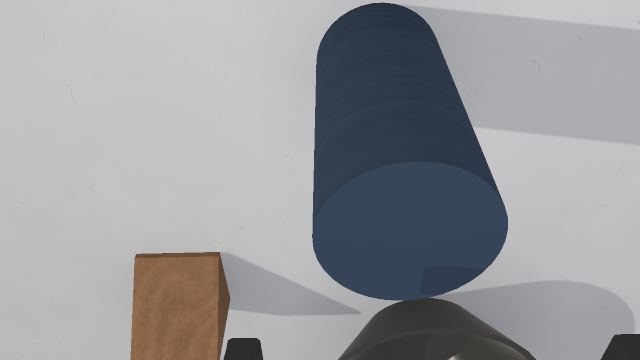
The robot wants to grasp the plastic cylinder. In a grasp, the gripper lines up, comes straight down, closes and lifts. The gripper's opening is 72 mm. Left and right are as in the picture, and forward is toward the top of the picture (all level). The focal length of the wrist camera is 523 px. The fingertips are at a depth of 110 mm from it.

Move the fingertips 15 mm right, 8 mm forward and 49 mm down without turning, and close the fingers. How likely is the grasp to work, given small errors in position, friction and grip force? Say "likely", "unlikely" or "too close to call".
unlikely

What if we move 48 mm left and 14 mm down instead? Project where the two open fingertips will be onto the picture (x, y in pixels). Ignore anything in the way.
(62, 297) and (370, 293)
